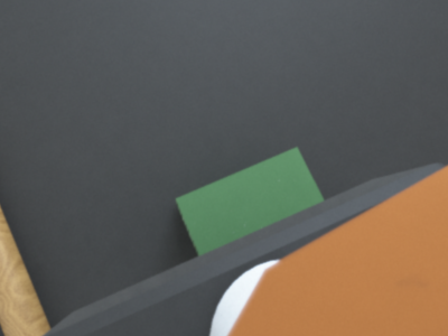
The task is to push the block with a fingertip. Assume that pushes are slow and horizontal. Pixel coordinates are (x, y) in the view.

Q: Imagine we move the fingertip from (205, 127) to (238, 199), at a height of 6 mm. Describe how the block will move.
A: It slides along with almost no turn.
